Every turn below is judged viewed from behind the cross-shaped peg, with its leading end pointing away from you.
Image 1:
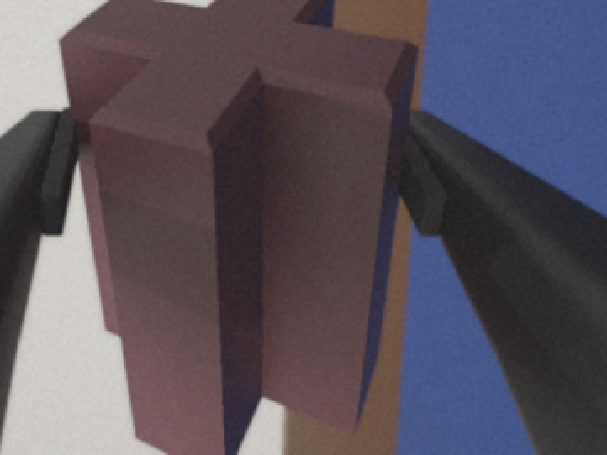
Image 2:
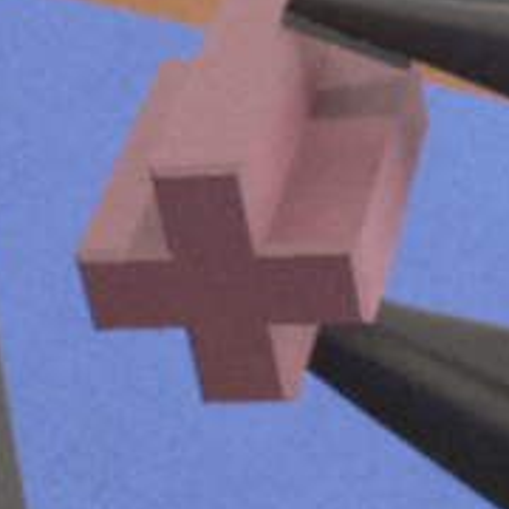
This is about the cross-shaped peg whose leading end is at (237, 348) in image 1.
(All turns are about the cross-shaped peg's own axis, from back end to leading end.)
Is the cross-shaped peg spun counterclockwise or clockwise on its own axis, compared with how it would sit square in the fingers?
Clockwise
